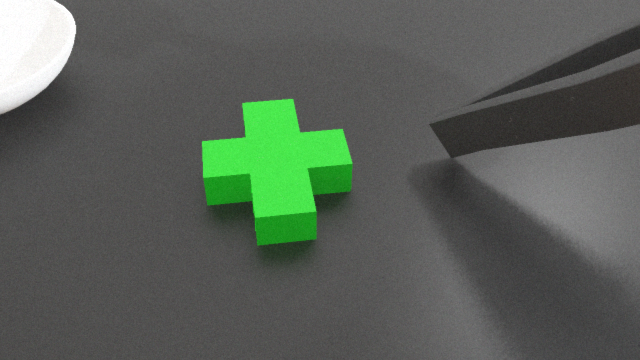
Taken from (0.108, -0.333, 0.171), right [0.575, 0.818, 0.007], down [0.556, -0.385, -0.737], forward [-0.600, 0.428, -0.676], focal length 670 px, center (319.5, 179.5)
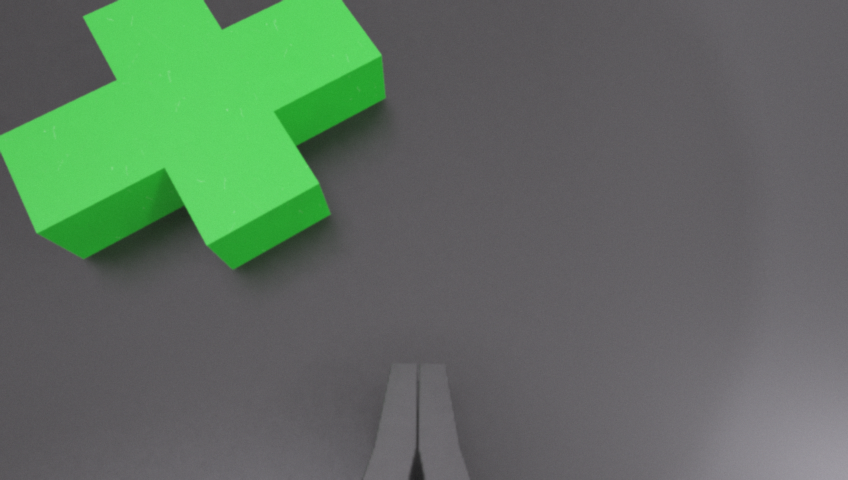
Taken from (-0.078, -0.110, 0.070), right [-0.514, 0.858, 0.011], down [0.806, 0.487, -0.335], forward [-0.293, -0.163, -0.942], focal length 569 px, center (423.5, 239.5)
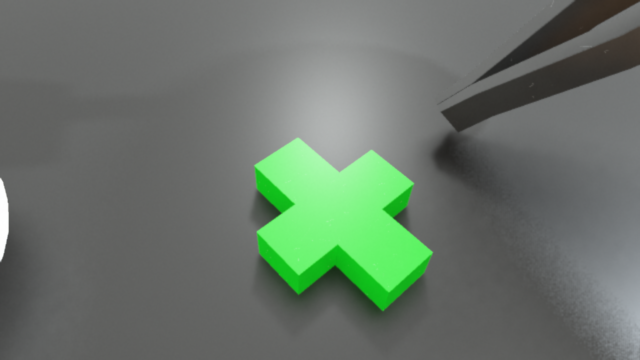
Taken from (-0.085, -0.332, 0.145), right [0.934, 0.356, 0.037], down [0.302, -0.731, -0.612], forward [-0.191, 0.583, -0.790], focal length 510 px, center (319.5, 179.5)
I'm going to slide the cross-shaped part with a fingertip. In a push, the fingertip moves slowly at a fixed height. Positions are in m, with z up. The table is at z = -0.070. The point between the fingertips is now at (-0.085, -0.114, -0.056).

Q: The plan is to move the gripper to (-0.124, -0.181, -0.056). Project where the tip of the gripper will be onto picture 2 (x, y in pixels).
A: (271, 125)

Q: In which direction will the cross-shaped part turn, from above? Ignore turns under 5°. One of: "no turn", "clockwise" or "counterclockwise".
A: counterclockwise

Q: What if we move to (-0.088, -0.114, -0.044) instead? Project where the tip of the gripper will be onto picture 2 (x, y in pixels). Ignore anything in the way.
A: (427, 385)

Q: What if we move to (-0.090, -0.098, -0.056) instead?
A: (494, 425)
